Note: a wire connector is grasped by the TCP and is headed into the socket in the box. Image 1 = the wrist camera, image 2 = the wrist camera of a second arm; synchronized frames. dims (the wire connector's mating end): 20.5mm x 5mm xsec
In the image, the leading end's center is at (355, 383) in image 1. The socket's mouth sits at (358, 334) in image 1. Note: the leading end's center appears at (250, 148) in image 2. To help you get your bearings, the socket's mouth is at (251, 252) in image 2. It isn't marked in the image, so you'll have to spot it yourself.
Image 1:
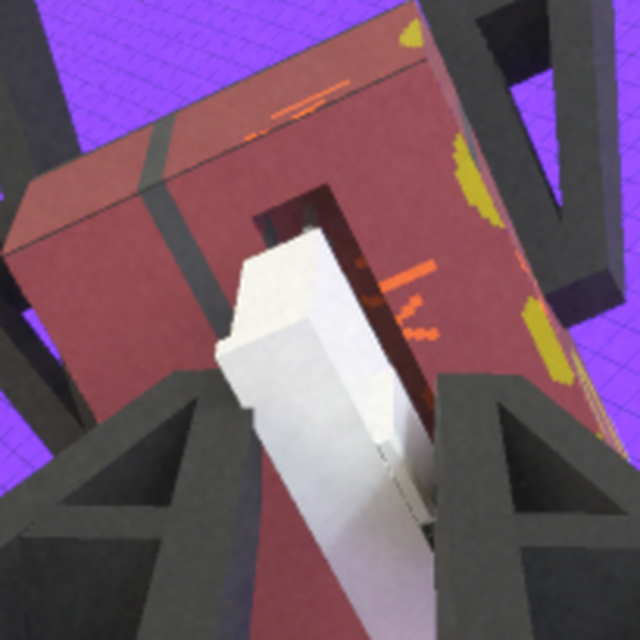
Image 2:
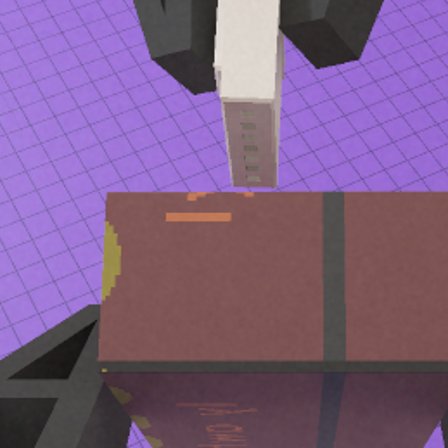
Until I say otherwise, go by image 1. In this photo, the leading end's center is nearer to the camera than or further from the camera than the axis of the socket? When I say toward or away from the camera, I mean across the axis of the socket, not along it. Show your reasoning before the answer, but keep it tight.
Image 1: leading end at (355, 383), socket at (358, 334)
Image 2: leading end at (250, 148), socket at (251, 252)
Let g be the gap along the axis, d the offset away from image 1's camera, and s the offset to the right in image 1
s ≈ -0.3 mm
In image 1 it looks 3.0 mm out along the axis: 0.38 g + 0.92 d = 3.0
In image 2 it looks 10.4 mm out along the axis: 0.94 g - 0.31 d - 0.14 s = 10.4
Solving: g = 10.6 mm, d = -1.1 mm
Answer: Nearer

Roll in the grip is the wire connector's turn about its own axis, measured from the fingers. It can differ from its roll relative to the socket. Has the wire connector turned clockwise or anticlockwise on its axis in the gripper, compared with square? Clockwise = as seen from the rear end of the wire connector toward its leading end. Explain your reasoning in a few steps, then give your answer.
Across its leading end, its midline runs from (319, 399) to (392, 368)
Square in the fingers, that would run from (315, 383) to (395, 384)
So it's rolled about 26° anticlockwise
Answer: Anticlockwise

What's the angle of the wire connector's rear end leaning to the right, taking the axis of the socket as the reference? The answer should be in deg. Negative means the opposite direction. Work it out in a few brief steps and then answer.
Leading end at (355, 383)
10 mm back along its center line: (353, 456)
If it were straight, that would be at (358, 454)
The difference has a component of 5.9 px to the left
At about 17.45 px/mm, that's 5.9 / 17.45 = 0.3 mm
Its rear end leans asin(0.3 / 10) = 2° that way, so its leading end points to the right
Answer: -2

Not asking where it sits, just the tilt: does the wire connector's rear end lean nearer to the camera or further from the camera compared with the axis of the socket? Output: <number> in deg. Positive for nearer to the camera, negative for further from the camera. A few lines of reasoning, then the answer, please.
If it were straight, the wire connector would be seen about 24° from end-on
It's seen about 25° from end-on
Its rear end leans 25 - 24 = 1° further from the camera, so its leading end points nearer to the camera
Answer: -1
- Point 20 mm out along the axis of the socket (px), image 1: (365, 467)
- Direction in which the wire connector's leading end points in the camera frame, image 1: [0.03, -0.42, 0.91]
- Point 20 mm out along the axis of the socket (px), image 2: (253, 70)
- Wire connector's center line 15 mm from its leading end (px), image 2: (257, 16)
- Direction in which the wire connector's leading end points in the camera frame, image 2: [-0.04, 0.96, -0.26]
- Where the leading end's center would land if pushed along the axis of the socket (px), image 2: (249, 247)
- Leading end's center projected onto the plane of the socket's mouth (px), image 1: (352, 319)

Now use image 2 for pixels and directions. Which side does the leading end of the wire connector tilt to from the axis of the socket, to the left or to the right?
Left
